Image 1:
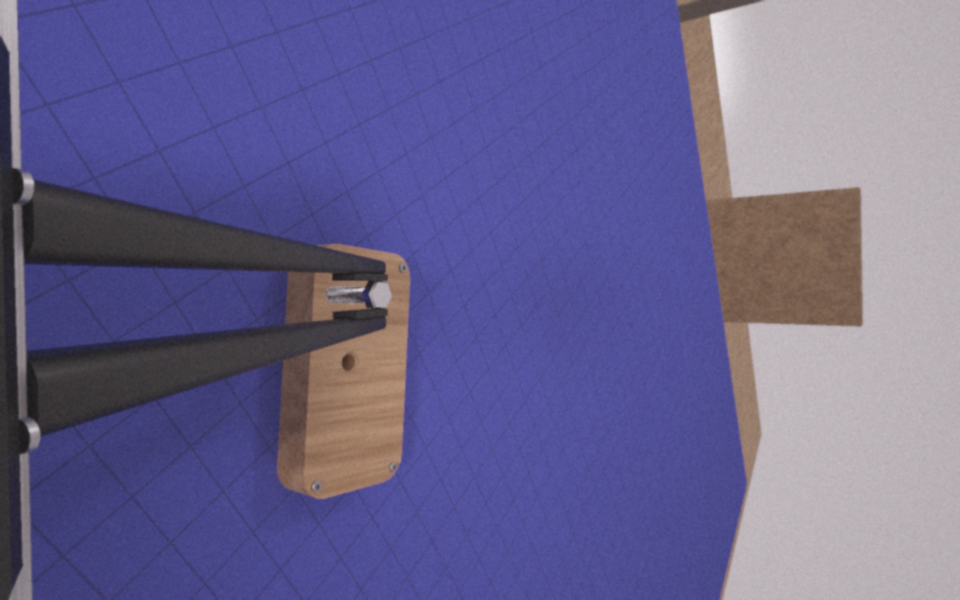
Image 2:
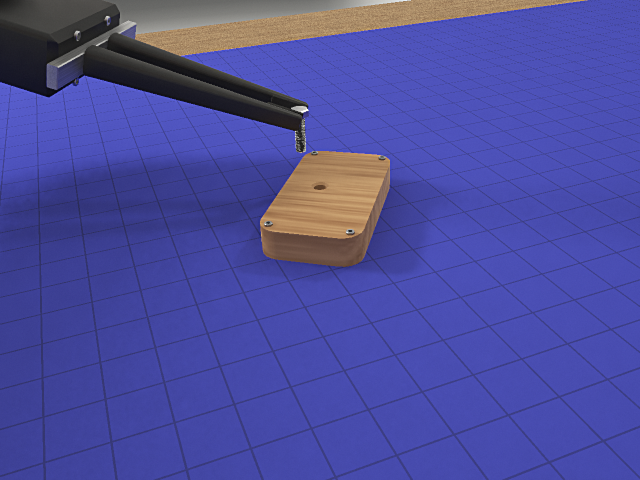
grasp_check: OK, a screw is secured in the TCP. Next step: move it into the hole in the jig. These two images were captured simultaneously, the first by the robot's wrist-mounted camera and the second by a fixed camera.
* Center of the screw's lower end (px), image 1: (332, 294)
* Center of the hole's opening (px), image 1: (350, 362)
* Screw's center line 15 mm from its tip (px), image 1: (361, 294)
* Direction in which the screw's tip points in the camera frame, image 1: [-0.82, -0.01, 0.57]
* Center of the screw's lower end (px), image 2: (301, 150)
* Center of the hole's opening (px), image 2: (320, 185)
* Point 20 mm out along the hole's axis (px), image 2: (318, 151)
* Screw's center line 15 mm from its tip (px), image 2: (299, 125)
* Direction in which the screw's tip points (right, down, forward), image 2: [0.03, 0.85, 0.52]
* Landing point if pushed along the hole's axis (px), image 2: (301, 163)
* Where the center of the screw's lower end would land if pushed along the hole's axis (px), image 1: (317, 294)

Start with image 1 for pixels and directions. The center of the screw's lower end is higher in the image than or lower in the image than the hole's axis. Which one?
Higher

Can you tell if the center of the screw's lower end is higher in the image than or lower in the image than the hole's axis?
Higher

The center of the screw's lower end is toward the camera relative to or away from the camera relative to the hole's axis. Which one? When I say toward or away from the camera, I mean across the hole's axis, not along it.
Toward

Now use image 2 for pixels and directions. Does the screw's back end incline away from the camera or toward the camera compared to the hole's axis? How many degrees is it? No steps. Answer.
0 degrees

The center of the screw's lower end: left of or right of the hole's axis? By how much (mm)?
9.4 mm left
